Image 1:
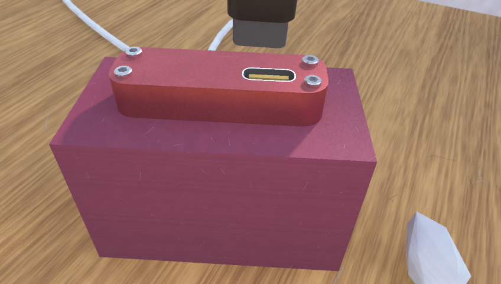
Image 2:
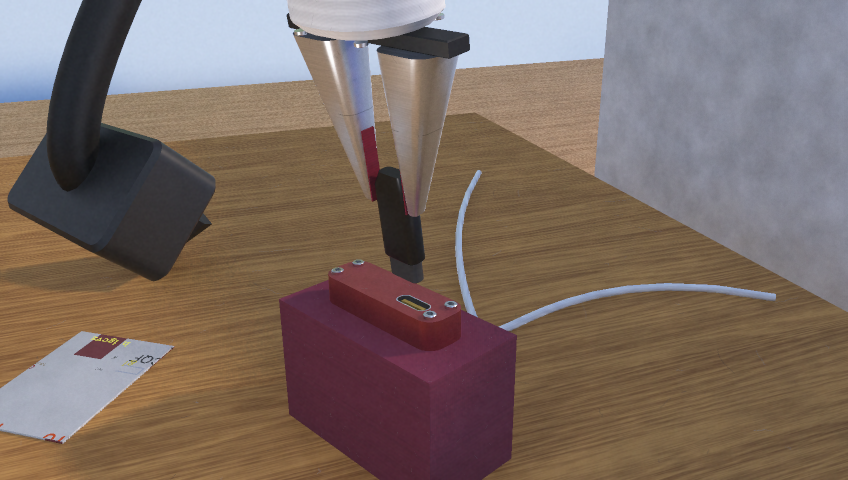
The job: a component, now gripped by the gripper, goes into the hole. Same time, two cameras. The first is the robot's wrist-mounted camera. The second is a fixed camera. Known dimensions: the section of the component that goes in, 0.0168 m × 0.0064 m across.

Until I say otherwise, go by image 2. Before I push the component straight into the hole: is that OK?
No. Tilt the component's top 6 degrees to the right and 7 degrees away from the viewer, pivoting on its tip. Move the component 2.4 mm to the right and 2.9 mm toward the viewer. Then guide it straight in.
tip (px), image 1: (259, 41)
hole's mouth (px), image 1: (268, 74)
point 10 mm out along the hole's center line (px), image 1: (270, 47)
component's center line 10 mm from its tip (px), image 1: (261, 13)
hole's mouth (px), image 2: (413, 302)
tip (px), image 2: (407, 275)
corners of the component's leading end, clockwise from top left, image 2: (389, 272), (399, 266), (426, 278), (415, 285)
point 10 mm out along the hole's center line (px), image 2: (413, 282)
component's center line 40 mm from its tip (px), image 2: (396, 194)
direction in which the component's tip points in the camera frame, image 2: [0.10, 0.86, 0.49]
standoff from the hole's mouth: 12.1 mm
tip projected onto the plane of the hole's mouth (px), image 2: (408, 299)
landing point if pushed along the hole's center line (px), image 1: (257, 73)
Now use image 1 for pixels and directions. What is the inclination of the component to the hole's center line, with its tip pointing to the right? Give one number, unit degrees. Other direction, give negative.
-1
